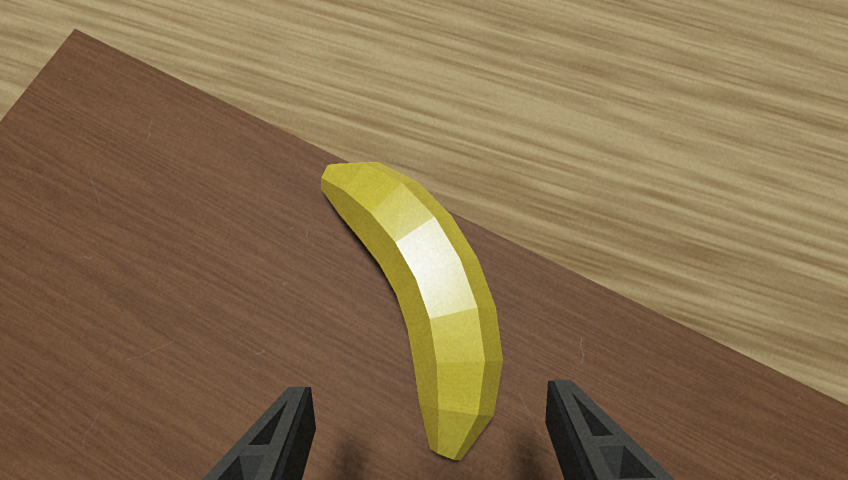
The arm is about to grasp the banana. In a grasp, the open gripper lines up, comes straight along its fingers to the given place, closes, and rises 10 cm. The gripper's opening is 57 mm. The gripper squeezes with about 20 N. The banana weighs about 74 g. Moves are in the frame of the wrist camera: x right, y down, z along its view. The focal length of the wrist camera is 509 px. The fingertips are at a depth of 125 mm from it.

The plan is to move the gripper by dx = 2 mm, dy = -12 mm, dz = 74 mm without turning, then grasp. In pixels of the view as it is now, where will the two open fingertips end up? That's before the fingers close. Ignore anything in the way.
(359, 315) and (505, 311)

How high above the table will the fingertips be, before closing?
11 mm

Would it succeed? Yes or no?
Yes

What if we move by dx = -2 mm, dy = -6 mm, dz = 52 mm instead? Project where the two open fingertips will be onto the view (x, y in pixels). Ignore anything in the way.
(341, 341) and (505, 336)

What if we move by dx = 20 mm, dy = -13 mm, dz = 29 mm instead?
(401, 333) and (589, 328)

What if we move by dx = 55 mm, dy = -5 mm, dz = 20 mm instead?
(521, 368) and (722, 363)

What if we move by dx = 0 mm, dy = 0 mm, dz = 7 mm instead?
(320, 398) and (539, 392)

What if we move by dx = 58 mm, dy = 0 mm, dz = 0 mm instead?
(551, 407) and (783, 401)

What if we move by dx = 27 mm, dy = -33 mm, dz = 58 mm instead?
(423, 263) and (582, 259)

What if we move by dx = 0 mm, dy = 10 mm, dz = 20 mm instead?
(329, 419) and (529, 414)

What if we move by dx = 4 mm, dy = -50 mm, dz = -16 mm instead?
(314, 200) and (582, 192)
